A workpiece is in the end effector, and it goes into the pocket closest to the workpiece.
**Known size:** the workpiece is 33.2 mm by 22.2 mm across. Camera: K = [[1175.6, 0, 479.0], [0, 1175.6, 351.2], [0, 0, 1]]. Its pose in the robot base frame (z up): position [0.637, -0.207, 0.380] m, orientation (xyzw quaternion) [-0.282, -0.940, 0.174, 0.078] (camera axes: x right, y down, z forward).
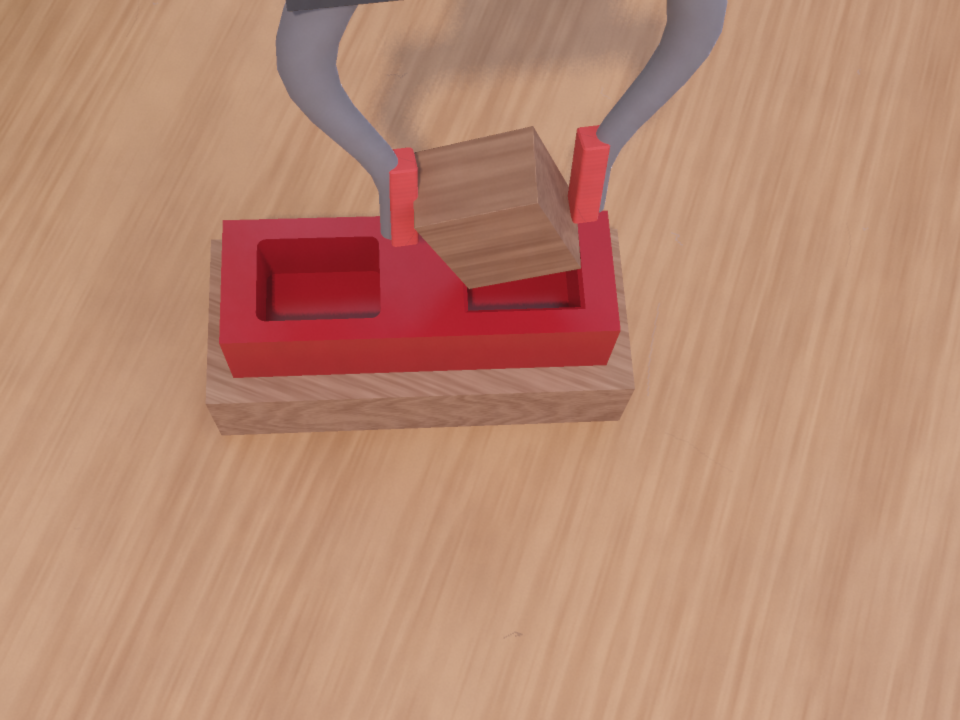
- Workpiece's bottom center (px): [522, 243]
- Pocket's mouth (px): [522, 272]
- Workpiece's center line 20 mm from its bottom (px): [500, 213]
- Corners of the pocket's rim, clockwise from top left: [464, 239], [574, 236], [581, 305], [468, 308]
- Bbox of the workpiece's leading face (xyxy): [466, 198, 581, 289]
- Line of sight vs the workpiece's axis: 31°
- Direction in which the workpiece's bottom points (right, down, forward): [0.33, 0.33, 0.88]
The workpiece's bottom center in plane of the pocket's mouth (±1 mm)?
No
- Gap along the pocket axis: 25 mm
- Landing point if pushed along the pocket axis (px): [515, 280]
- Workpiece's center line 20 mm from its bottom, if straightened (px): [528, 210]
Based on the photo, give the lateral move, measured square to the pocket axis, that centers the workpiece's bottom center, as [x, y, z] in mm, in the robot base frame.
[-3.4, -1.3, 0.0]
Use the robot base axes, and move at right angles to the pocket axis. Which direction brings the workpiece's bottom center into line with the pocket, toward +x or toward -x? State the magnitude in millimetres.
3 mm -x
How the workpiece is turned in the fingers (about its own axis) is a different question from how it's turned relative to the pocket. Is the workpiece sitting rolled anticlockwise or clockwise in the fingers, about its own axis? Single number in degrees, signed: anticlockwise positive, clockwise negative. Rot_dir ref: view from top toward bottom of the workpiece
-9
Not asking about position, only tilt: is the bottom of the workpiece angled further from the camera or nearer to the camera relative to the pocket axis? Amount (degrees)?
5° further
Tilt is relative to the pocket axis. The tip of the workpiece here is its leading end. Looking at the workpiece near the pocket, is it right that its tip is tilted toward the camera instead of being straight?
No
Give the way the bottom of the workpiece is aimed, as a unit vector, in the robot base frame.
[-0.33, 0.19, -0.92]
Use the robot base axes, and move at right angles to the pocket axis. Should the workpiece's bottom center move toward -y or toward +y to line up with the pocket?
-y
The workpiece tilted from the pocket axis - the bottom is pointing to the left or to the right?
Right
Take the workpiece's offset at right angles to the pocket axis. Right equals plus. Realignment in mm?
2 mm
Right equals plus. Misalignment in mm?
-2 mm
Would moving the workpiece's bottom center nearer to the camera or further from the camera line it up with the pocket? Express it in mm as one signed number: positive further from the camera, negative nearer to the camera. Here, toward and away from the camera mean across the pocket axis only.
3
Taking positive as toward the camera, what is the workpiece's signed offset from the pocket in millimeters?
+3 mm
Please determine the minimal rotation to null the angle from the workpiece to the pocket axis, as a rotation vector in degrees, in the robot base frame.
[-11, -19, 0]
